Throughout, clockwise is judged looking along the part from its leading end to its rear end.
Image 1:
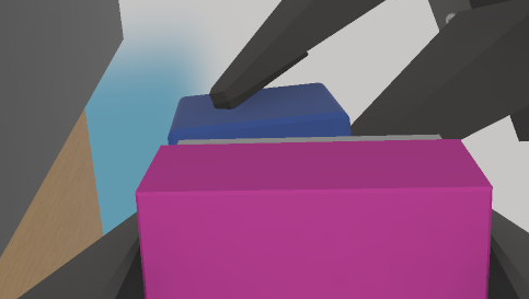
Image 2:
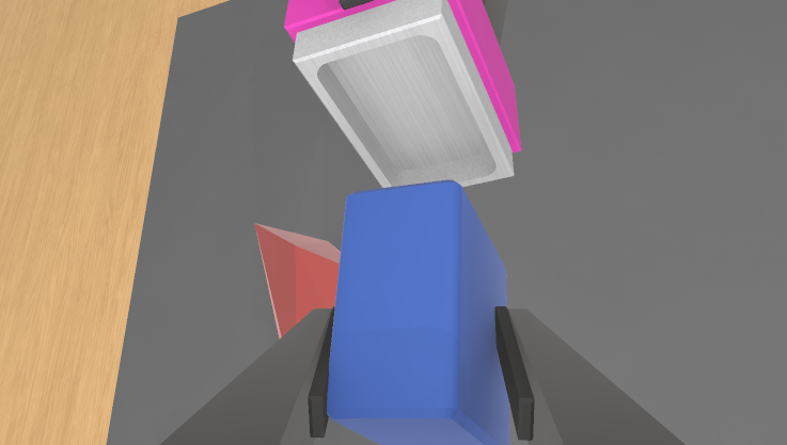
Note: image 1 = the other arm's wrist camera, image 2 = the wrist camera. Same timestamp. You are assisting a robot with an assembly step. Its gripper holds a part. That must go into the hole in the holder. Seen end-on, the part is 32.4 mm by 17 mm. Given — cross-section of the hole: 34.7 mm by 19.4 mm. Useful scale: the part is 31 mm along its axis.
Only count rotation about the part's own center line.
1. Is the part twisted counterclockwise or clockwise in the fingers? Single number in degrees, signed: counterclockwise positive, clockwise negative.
-18
